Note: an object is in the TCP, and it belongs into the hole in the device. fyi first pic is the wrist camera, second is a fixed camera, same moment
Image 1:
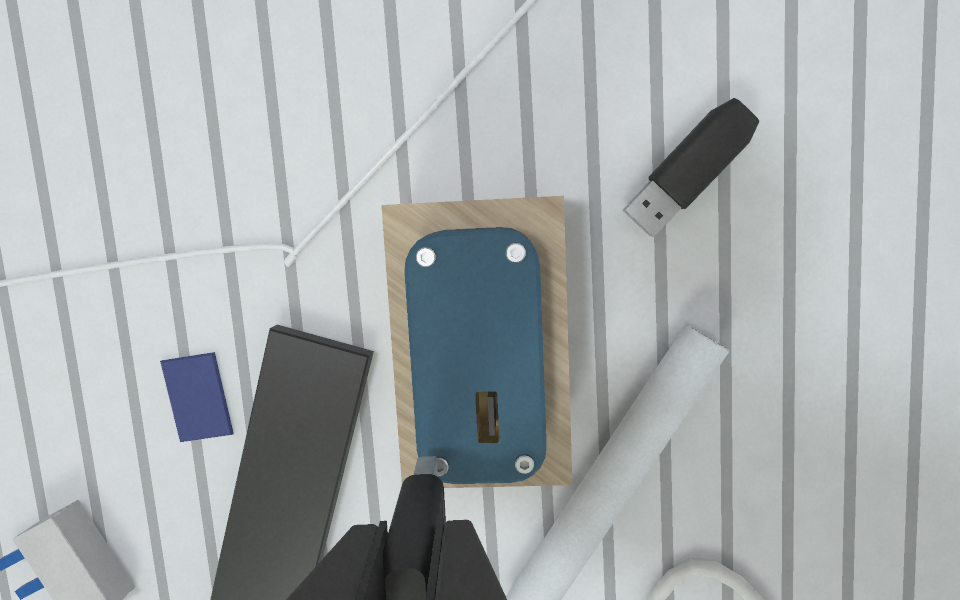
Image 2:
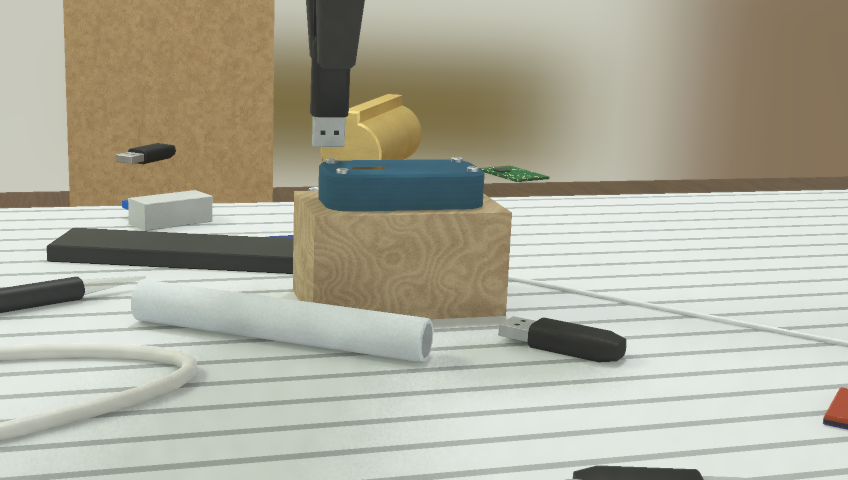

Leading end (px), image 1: [428, 480]
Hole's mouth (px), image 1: [487, 417]
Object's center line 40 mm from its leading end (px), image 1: [409, 582]
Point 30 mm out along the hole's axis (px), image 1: [481, 470]
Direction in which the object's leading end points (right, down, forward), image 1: [0.00, -0.15, 0.99]
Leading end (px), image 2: [328, 146]
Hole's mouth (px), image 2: [368, 168]
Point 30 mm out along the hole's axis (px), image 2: [370, 88]
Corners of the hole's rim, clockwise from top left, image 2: [350, 167], [382, 166], [386, 169], [352, 169]
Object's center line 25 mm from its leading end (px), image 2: [330, 81]
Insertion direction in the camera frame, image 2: [-0.04, 0.97, 0.24]
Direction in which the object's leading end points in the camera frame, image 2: [-0.05, 0.96, 0.29]
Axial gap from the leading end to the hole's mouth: 6.1 mm
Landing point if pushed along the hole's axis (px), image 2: [327, 161]
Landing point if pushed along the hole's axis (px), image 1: [432, 469]
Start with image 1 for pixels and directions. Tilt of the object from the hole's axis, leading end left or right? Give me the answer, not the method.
Left
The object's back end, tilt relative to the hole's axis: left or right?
Right
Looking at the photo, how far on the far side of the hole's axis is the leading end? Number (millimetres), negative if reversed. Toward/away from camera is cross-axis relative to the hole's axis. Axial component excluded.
15.9
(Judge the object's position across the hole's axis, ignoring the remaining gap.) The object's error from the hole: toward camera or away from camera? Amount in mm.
Away from camera, 15.9 mm.
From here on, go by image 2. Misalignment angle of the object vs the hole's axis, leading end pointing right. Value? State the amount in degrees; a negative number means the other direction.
-1
